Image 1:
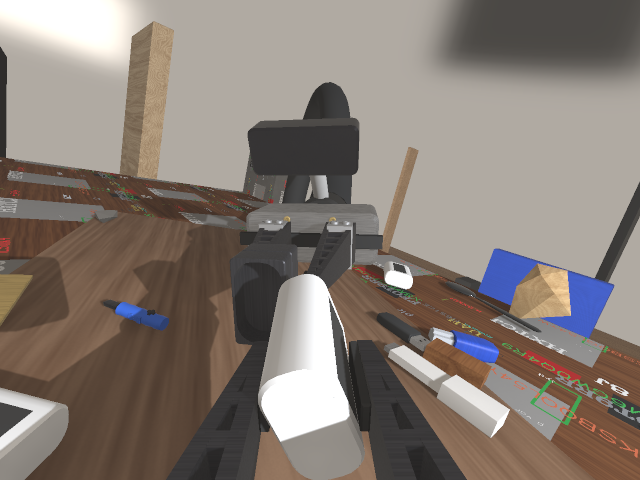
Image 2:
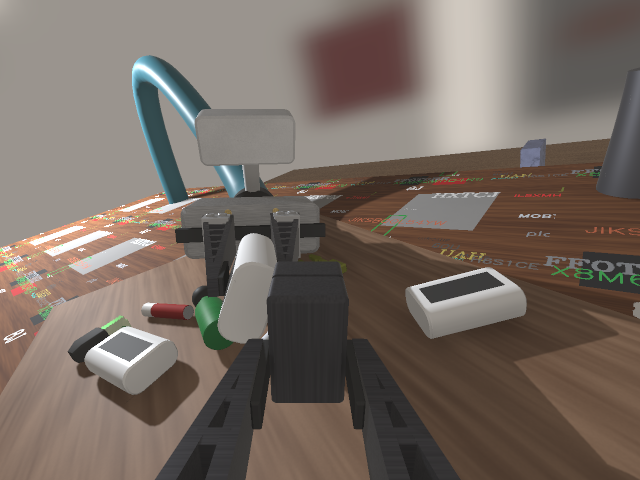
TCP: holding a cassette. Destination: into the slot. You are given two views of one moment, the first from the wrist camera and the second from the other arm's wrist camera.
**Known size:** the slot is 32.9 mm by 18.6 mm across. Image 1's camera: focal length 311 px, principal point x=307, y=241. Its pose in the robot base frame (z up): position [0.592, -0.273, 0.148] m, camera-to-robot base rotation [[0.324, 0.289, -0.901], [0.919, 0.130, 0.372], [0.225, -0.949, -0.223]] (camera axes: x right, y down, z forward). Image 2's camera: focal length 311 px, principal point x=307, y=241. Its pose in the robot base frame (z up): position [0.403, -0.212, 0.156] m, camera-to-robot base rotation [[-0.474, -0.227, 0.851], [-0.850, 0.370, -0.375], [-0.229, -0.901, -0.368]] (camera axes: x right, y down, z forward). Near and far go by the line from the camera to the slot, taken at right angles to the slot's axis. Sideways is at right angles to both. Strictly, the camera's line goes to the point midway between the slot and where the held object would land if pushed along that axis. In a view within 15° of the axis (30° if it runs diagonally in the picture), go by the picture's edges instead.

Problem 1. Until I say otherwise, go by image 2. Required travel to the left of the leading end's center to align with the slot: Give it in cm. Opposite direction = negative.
-2.02

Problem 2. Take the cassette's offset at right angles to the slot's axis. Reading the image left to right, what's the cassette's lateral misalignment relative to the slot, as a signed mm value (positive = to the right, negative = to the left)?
-20.2 mm

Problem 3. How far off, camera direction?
4.1 mm too far from the camera.

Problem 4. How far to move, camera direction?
4.1 mm toward the camera.

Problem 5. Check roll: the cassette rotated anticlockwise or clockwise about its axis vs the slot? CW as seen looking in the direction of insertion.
Anticlockwise

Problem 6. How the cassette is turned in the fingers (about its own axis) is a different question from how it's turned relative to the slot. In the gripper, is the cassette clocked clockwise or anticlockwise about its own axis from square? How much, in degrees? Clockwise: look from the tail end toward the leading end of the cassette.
20 deg anticlockwise

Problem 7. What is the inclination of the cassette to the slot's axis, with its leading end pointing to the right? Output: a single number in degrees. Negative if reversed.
+8

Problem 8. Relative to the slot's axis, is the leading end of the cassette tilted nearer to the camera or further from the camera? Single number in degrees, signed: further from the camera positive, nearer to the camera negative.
-7

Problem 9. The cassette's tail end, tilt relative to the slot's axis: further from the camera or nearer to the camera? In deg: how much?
7 deg further
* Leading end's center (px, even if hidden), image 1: x=312, y=312
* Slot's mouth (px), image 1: x=258, y=304
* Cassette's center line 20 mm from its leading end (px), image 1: x=312, y=349
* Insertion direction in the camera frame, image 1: [0.16, -0.24, 0.96]
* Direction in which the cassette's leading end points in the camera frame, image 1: [0.01, -0.32, 0.95]
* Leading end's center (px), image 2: x=249, y=305
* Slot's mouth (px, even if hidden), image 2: x=307, y=308
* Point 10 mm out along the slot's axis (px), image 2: x=307, y=294
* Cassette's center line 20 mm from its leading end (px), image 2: x=250, y=283
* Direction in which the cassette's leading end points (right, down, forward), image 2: [0.15, 0.24, -0.96]
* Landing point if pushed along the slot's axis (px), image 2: x=247, y=309
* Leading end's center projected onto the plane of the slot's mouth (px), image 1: x=313, y=309
